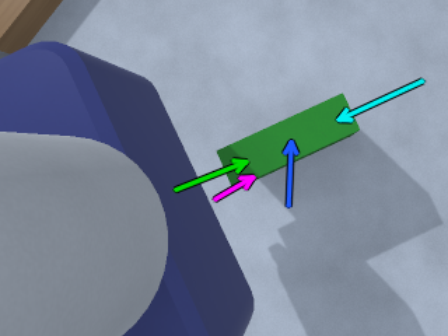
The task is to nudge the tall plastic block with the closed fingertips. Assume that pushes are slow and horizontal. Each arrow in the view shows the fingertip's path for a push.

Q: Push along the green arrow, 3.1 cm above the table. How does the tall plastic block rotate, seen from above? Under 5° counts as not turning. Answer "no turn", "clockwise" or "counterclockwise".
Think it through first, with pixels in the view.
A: The push goes from (175, 189) to (246, 161).
In the view, it goes mostly right.
The center of mass is at (294, 142).
The push's line passes through the center of mass.
Pushing right, through the center of mass, slides it with almost no turn.
Answer: no turn
